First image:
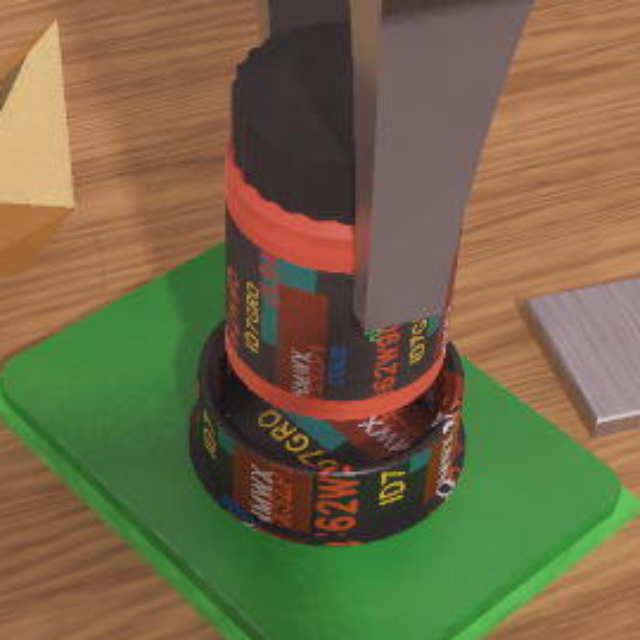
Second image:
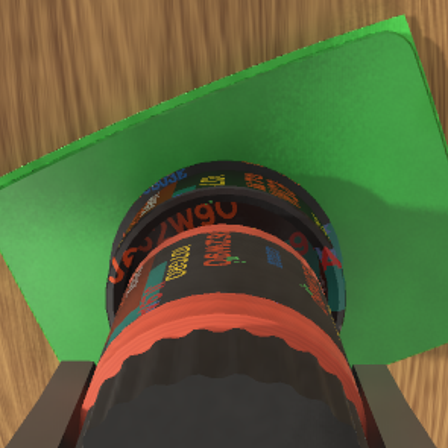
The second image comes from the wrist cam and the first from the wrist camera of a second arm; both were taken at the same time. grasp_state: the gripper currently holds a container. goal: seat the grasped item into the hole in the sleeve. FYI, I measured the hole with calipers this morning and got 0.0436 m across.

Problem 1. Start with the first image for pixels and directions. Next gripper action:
It's lined up and straight, so slide it straight in.

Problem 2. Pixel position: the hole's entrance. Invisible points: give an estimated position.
(331, 372)

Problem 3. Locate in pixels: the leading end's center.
(335, 346)

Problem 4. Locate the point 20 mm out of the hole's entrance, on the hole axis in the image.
(336, 295)

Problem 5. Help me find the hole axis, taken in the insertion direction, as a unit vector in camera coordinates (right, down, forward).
[-0.04, 0.69, 0.72]

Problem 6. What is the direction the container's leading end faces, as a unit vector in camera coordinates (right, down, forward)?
[-0.04, 0.69, 0.72]

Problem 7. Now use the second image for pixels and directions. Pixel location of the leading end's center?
(224, 320)

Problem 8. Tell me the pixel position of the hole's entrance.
(225, 305)

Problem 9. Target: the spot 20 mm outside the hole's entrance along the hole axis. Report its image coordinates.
(225, 347)

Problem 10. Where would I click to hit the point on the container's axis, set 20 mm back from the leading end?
(223, 367)

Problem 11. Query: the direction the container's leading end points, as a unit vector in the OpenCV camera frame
[0.00, -0.44, 0.90]

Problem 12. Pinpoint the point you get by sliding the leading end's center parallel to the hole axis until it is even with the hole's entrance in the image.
(224, 307)

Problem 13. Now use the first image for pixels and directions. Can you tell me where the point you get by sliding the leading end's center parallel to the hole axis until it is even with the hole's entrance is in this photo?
(333, 373)
